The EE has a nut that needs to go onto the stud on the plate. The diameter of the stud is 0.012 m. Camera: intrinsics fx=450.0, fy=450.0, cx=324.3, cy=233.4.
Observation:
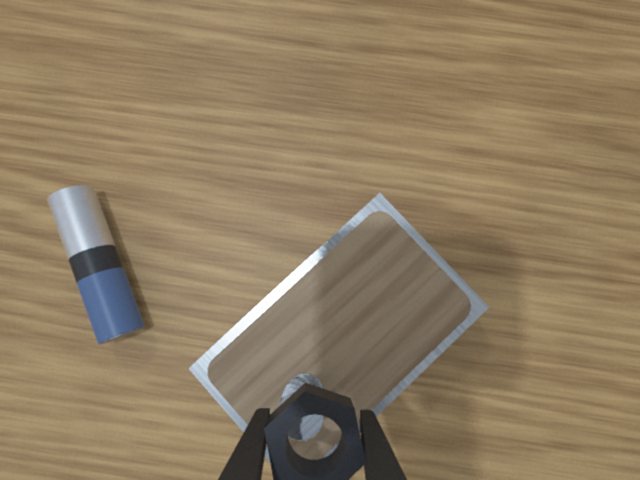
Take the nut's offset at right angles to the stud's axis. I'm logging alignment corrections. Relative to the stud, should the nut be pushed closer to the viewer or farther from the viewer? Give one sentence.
It should be pushed closer to the viewer.

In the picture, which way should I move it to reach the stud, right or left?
left
